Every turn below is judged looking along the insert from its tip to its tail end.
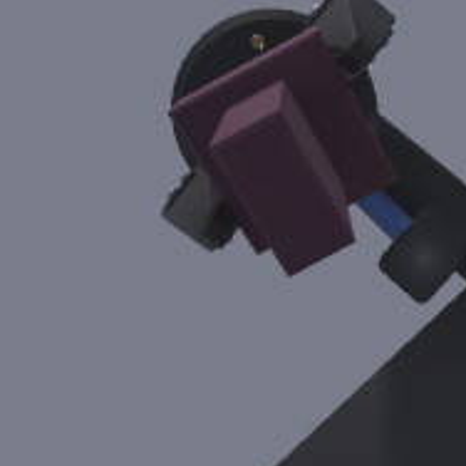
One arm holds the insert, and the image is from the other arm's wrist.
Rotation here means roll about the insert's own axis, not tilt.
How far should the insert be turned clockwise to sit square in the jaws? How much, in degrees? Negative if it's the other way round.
-22
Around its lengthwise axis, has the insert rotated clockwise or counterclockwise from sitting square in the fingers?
clockwise
